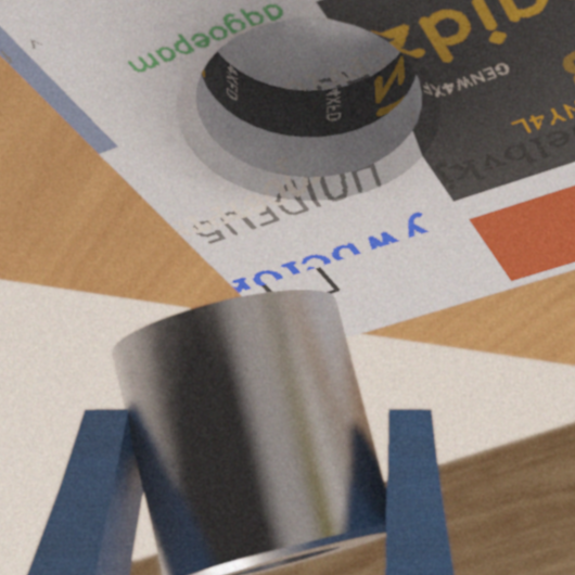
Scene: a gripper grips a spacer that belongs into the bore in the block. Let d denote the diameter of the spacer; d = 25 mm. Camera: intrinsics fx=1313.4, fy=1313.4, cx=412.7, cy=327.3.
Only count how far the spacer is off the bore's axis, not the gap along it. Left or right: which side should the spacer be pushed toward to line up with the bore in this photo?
right
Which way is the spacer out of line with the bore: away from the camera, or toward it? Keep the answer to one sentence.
It is out of line away from the camera.
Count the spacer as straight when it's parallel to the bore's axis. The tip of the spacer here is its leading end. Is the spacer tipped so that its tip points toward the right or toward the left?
Its tip points toward the left.
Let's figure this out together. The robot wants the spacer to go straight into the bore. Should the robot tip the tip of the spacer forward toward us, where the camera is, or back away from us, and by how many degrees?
Back away from us, 21 degrees.
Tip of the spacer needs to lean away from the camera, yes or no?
Yes
